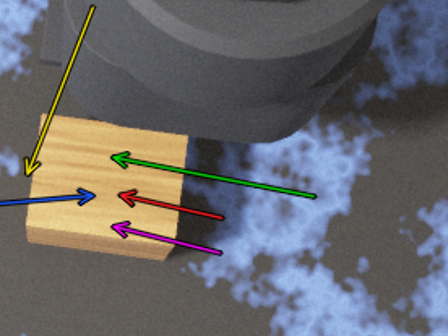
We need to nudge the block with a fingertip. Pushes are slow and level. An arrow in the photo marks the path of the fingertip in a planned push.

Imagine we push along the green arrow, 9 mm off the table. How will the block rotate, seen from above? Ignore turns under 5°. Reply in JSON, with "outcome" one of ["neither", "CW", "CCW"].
{"outcome": "CCW"}
